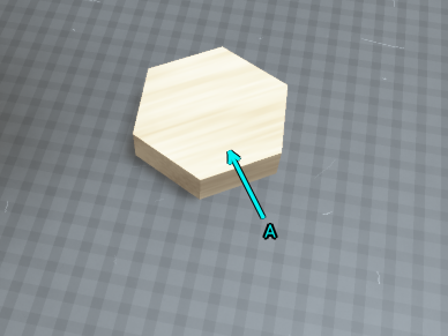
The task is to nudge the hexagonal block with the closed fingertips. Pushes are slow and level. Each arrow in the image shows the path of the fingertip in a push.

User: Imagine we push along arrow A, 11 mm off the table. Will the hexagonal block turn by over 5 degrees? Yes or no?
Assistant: No

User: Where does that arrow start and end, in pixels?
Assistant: From (262, 217) to (230, 152)
